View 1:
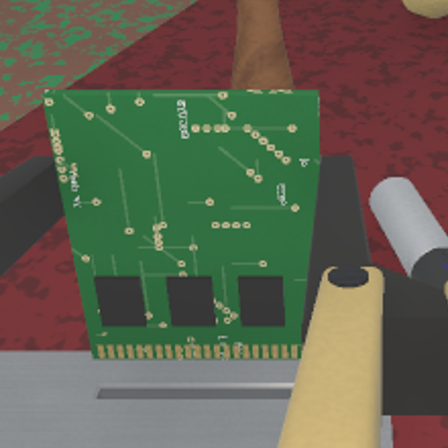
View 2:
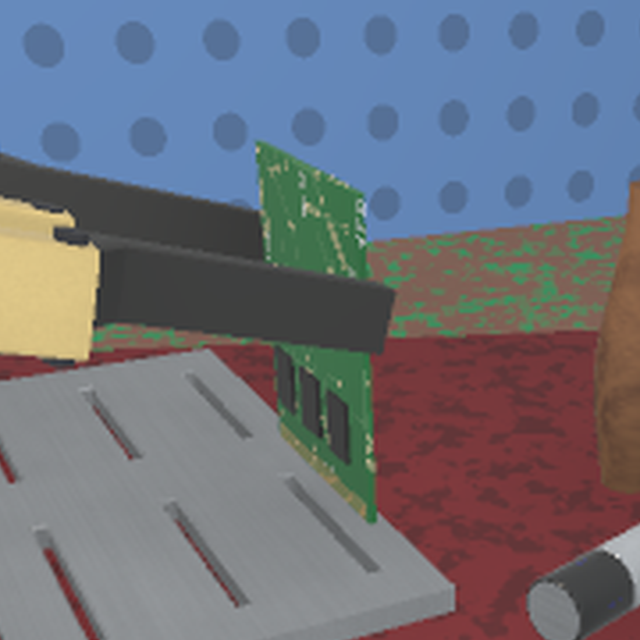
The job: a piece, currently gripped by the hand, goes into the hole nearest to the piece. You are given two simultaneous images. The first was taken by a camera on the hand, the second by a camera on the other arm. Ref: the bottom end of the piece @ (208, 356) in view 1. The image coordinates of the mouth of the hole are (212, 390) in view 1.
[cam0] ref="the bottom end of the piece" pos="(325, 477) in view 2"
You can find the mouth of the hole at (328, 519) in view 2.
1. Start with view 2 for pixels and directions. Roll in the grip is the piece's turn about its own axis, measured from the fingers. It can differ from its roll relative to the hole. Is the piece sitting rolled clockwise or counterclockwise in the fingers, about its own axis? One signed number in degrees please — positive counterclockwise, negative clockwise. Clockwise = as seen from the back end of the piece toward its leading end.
0.0
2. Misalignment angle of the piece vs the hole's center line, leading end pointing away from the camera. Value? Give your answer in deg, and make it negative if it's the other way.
0.0
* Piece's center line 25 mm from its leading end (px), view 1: (199, 262)
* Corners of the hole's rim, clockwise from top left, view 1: (100, 385), (327, 385), (327, 396), (95, 396)
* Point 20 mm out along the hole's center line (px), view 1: (205, 320)
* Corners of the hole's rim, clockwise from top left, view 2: (280, 476), (292, 473), (382, 568), (369, 571)
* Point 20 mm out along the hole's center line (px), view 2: (322, 433)
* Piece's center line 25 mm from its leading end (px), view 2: (317, 363)
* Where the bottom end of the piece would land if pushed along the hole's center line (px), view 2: (328, 519)
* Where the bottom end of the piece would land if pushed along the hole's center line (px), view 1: (212, 390)
